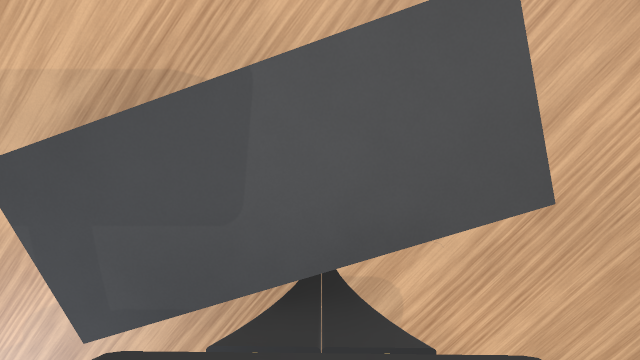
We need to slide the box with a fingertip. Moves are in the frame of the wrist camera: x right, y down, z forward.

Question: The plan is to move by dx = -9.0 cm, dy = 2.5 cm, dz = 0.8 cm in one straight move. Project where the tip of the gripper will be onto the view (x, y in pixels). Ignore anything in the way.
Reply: (122, 325)

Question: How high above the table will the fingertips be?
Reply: 0.6 cm

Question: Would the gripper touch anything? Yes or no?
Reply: No

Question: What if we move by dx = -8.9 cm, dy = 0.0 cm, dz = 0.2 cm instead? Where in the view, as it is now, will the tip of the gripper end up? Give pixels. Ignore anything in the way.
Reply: (117, 273)

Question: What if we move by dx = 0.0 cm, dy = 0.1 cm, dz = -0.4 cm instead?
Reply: (321, 278)
